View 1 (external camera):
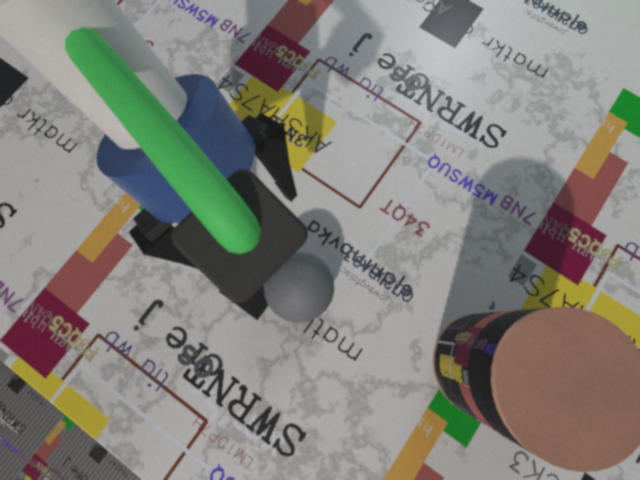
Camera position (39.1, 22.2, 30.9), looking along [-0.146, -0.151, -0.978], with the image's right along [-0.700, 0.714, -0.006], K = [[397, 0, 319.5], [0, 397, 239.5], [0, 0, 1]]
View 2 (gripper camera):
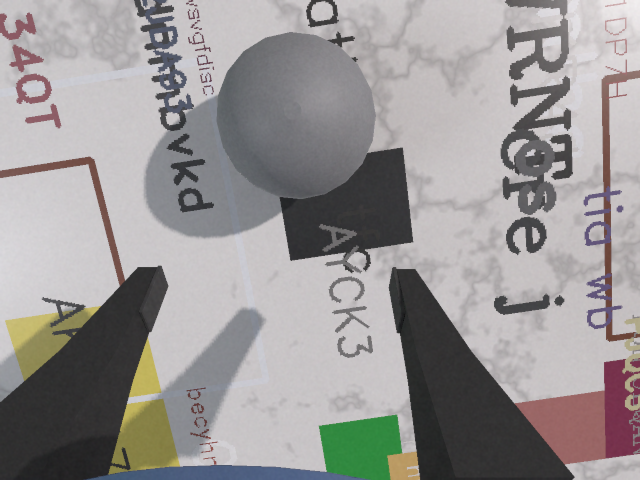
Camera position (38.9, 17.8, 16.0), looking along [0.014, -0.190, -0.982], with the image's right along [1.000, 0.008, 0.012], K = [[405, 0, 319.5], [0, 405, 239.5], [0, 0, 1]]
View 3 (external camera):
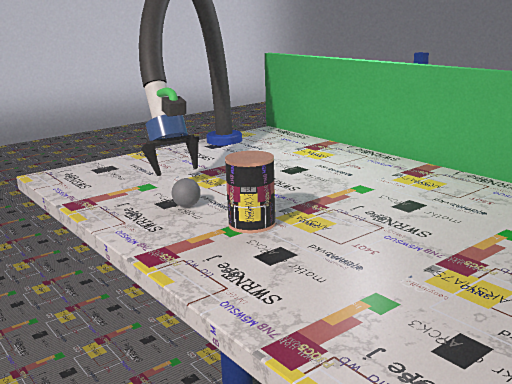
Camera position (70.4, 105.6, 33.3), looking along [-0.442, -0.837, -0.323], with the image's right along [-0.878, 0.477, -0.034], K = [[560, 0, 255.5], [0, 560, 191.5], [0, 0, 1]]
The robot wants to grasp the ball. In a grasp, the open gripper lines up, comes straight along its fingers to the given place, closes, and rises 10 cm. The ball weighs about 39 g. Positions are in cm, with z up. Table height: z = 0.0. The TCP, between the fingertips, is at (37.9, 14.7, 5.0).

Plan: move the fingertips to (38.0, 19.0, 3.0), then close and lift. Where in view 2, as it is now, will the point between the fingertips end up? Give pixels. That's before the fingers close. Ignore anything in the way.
(284, 123)

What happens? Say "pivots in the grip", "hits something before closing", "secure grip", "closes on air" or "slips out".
secure grip

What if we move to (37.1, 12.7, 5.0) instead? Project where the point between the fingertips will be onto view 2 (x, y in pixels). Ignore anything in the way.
(251, 340)

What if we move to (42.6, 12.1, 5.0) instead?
(439, 361)

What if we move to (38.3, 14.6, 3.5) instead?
(295, 265)
